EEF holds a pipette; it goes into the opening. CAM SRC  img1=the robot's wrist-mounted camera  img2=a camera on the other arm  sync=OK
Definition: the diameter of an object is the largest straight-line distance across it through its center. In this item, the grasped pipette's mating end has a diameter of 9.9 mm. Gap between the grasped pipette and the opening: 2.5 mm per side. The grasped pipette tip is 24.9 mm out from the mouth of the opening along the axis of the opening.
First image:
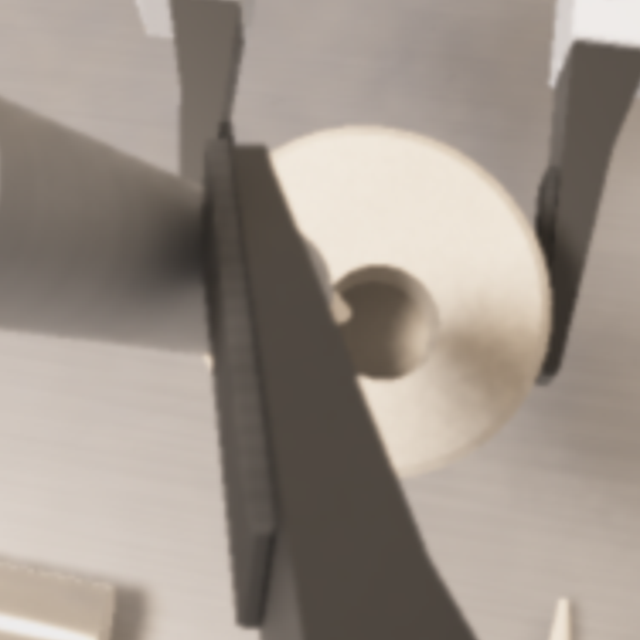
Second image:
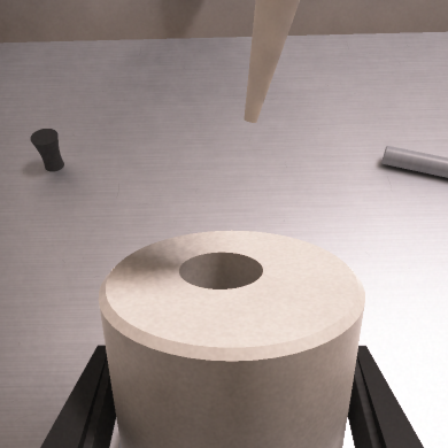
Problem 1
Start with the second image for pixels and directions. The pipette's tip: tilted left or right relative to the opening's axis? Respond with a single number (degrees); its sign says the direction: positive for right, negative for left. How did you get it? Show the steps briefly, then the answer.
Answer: Tip at [250, 121]
10 mm back along its center line: [266, 49]
If it were straight, that would be at [251, 48]
The difference has a component of 14.8 px right
At about 6.94 px/mm, that's 14.8 / 6.94 = 2.1 mm
Its rear end leans asin(2.1 / 10) = 12° that way, so its tip points left
So: -12

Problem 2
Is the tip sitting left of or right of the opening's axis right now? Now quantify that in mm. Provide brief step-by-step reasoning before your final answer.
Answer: Tip at [250, 121], opening at [221, 269]
Gap along the axis ≈ 24.9 mm
Pushed straight in, it lands at [247, 267]
Its miss has a component of 26.6 px right
Scale that way ≈ 5.61 px/mm
Offset = 26.6 / 5.61 = 4.7 mm
So: 4.7 mm right

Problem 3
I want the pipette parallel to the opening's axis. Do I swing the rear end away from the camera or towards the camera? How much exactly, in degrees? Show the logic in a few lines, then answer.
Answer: If it were straight, the pipette would be seen about 80° from end-on
It's seen about 82° from end-on
Its rear end leans 82 - 80 = 2° away from the camera, so its tip points towards the camera
So: 2° towards

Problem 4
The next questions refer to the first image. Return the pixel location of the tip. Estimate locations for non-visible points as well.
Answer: [341, 312]

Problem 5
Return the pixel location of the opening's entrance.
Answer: [380, 321]

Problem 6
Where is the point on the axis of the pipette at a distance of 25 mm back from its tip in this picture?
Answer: [285, 297]

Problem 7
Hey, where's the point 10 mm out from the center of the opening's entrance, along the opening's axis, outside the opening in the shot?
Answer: [382, 318]

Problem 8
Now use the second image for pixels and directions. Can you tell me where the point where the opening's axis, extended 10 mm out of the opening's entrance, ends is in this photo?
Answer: [220, 215]

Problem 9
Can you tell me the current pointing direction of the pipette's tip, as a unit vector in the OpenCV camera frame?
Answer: [-0.21, 0.85, 0.48]

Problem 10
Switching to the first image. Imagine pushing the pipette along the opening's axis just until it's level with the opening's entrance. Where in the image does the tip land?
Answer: [341, 322]

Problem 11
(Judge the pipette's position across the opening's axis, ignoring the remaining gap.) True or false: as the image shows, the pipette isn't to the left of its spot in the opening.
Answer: False

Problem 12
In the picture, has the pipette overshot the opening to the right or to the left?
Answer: It has overshot to the left.
